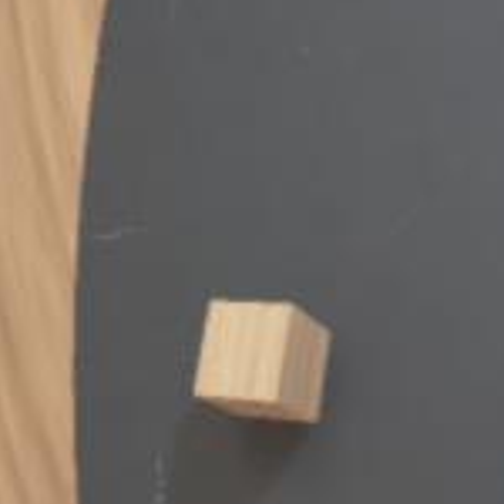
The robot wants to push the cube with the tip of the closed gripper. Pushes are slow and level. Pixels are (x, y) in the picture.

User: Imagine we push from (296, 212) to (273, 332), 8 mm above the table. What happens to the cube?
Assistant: It slides along with almost no turn.
